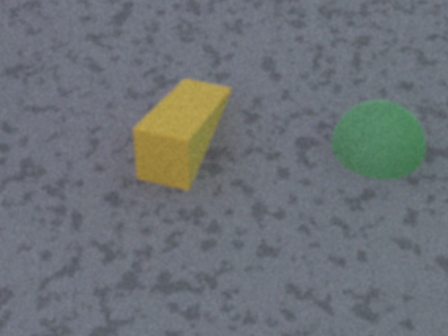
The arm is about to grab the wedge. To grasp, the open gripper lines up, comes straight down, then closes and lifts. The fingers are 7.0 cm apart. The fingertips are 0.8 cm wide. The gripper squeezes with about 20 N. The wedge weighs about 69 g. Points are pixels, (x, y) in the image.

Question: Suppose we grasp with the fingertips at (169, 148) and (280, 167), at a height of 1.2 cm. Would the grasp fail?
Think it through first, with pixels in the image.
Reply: Way in: a finger hits the wedge at (165, 123).
Answer: Yes.
